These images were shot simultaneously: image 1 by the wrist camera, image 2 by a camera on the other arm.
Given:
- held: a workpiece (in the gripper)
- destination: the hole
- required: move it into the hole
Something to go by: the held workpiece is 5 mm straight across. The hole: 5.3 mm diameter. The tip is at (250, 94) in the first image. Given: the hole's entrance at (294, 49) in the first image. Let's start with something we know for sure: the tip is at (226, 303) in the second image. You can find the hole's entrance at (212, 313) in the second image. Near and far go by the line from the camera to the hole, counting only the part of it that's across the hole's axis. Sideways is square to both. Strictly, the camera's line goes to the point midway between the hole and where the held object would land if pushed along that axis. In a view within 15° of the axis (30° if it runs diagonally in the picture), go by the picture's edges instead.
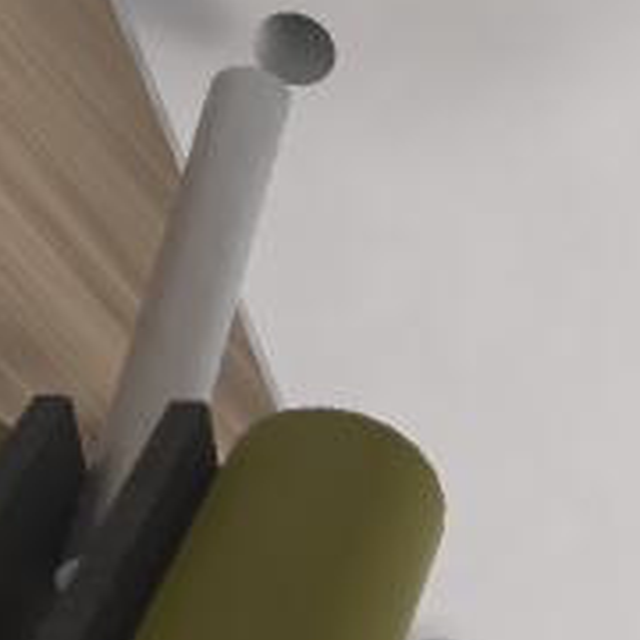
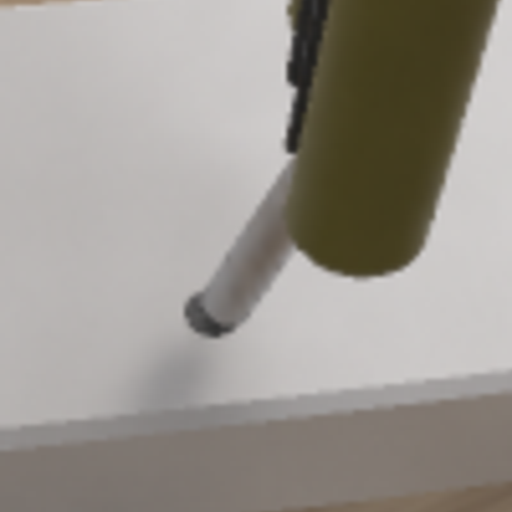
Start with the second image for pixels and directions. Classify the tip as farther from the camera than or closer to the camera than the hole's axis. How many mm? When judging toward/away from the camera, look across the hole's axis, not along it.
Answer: Closer, 1.4 mm
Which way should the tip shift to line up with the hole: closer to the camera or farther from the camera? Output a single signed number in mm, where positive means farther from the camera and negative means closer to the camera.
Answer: 1.4
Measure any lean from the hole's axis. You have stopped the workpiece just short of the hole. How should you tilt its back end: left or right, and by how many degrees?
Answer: Left, 15°
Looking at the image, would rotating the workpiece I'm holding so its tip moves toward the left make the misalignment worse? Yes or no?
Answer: Yes
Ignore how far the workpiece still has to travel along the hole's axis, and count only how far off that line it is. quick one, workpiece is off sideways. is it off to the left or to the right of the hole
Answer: to the right
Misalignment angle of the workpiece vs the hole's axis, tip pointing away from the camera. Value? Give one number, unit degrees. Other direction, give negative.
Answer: -6
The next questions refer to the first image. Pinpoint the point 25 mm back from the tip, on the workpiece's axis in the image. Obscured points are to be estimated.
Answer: (156, 415)
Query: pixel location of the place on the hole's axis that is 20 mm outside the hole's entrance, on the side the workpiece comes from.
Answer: (189, 212)
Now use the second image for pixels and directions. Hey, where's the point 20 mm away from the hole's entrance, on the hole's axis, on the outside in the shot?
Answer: (233, 195)
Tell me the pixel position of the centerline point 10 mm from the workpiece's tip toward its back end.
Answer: (266, 244)
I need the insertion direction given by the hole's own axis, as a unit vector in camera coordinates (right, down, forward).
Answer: [-0.03, 0.59, 0.81]
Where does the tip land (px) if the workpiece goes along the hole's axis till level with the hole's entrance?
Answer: (221, 327)
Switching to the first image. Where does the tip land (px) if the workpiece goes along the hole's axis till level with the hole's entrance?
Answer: (272, 61)
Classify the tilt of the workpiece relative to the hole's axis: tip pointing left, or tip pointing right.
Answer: Left
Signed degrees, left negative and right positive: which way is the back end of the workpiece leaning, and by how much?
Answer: +12°
